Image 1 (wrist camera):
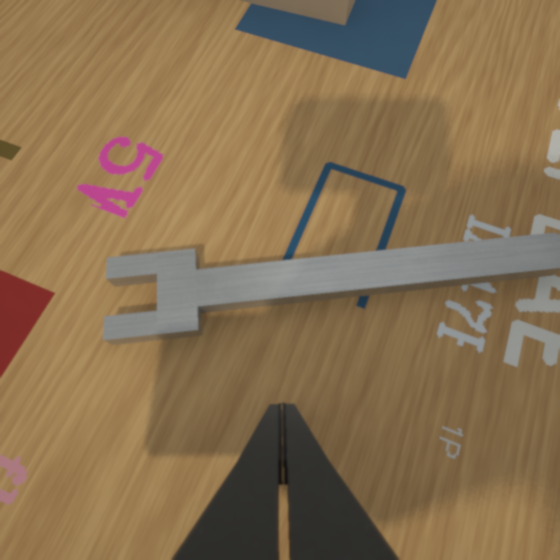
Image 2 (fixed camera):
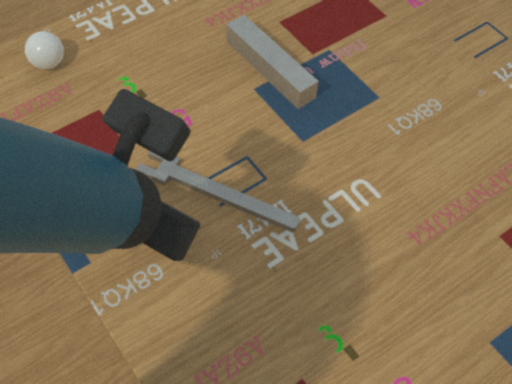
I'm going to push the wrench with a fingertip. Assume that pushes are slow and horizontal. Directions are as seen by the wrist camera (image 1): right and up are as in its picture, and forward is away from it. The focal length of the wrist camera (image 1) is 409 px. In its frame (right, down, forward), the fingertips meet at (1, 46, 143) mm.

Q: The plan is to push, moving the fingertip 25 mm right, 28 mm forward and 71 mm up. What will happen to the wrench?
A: It slides along with almost no turn.

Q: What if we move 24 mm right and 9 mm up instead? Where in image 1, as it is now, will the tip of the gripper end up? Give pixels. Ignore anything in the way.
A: (351, 386)
